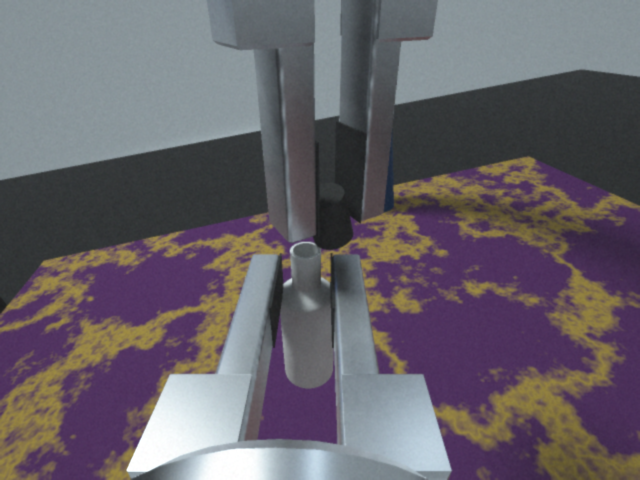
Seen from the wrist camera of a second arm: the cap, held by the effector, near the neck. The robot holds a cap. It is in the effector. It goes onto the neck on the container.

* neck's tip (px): (305, 249)
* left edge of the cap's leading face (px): (314, 239)
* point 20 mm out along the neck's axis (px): (304, 205)
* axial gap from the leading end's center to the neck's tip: 2 mm
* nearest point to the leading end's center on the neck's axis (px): (305, 245)
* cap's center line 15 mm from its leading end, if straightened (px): (334, 204)
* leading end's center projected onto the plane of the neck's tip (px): (333, 240)
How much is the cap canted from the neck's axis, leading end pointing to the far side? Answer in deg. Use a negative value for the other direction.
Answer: 8
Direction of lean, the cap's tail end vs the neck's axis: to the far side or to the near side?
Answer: near side
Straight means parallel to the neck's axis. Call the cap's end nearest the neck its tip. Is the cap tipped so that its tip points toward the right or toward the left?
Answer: Its tip points toward the right.
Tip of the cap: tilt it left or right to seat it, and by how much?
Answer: Left by 13°
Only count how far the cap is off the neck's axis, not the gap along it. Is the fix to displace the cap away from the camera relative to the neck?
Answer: No
